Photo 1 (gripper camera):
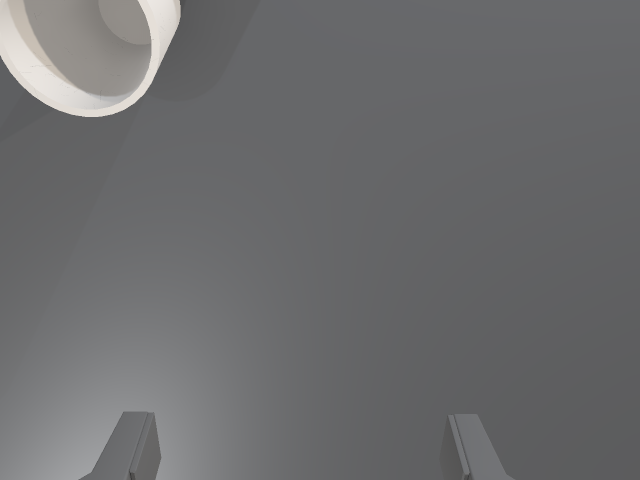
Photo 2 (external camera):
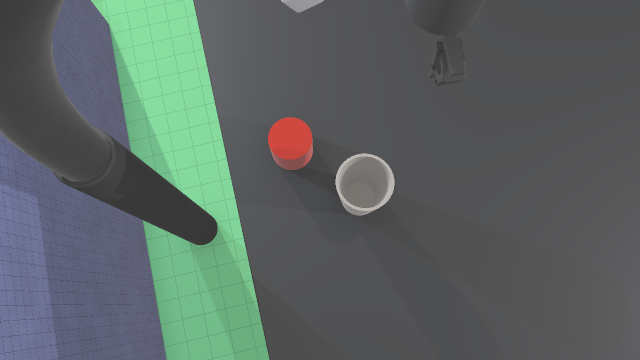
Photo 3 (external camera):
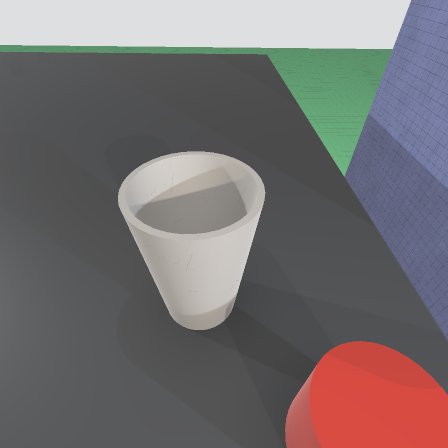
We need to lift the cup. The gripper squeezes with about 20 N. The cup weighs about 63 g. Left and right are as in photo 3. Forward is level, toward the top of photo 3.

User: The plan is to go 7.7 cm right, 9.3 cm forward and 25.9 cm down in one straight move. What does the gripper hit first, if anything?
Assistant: The cup
